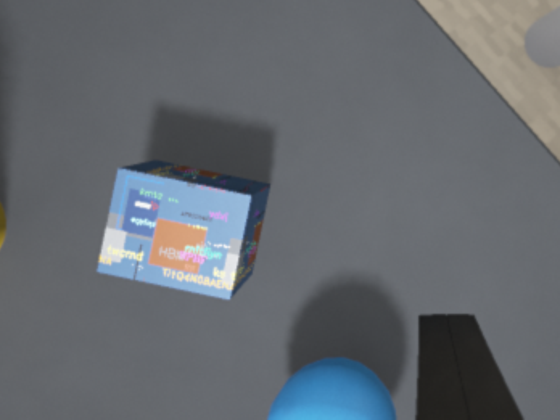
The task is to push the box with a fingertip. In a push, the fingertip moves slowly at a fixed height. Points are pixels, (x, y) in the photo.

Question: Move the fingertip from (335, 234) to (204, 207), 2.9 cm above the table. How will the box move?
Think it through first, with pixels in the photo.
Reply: In the photo, it goes mostly left.
The center of mass is at (190, 224). Projected to the push's height, it's at (181, 229).
The push's line passes above the center of mass.
Pushing left, above the center of mass, turns it counterclockwise.
Answer: It slides, and turns counterclockwise by about 20° (seen from above).
